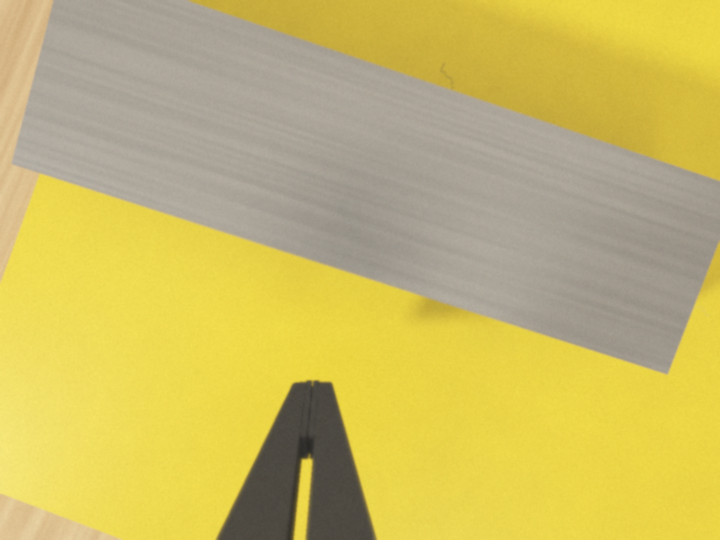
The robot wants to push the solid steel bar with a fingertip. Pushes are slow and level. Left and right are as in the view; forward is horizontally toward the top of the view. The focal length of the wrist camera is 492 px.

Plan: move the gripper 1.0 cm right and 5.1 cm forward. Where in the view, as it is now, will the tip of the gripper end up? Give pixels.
(354, 170)

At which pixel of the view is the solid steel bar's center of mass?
(376, 181)

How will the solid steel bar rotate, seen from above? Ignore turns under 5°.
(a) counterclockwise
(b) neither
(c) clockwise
c
